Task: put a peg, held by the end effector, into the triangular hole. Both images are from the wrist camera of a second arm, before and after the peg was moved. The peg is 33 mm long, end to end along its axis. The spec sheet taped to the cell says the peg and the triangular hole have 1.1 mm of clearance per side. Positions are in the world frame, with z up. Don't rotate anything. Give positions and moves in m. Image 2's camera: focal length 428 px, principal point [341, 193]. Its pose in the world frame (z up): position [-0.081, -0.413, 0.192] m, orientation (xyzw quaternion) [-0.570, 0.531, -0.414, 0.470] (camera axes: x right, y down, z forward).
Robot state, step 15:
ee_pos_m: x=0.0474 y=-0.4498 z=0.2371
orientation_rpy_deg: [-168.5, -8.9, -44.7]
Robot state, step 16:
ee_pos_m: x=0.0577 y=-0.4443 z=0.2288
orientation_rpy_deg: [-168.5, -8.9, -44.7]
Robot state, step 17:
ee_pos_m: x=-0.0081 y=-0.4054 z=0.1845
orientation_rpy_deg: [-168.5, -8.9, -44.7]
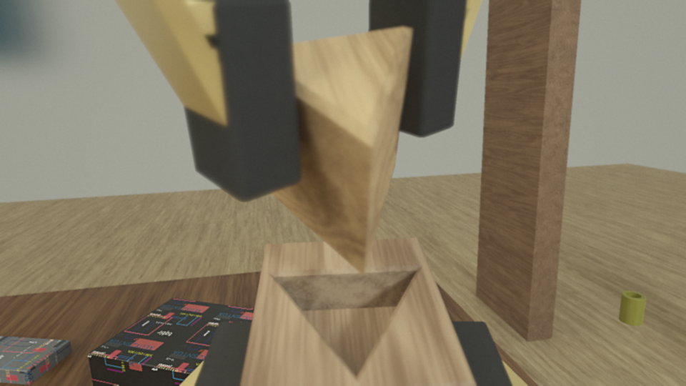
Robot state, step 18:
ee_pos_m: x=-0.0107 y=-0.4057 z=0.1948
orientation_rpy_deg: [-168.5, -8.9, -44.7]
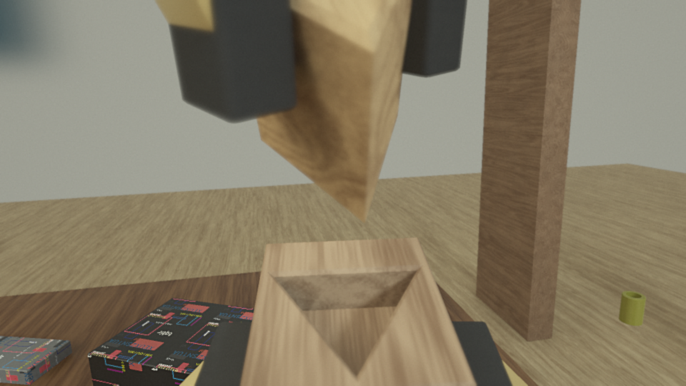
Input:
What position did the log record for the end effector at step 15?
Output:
x=0.0474 y=-0.4498 z=0.2371
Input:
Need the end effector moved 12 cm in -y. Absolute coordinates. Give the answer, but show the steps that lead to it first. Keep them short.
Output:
Now at x=-0.0107 y=-0.4057 z=0.1948
Move by x=0.0000 y=-0.1200 z=0.0000
x: -0.0107 + 0.0000 = -0.0107
y: -0.4057 - 0.1200 = -0.5257
z: 0.1948 + 0.0000 = 0.1948
Answer: x=-0.0107 y=-0.5257 z=0.1948
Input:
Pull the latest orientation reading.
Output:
[-168.5, -8.9, -44.7]
